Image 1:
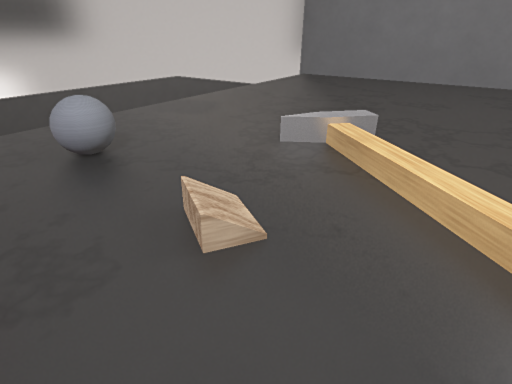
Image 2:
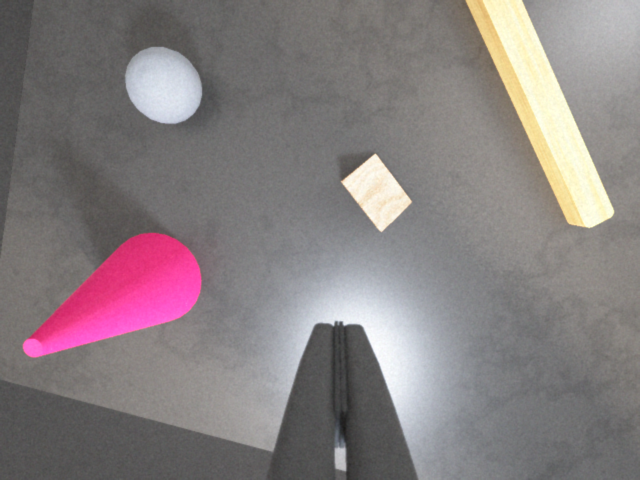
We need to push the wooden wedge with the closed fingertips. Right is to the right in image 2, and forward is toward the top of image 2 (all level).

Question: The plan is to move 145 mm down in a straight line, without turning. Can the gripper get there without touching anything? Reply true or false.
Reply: true
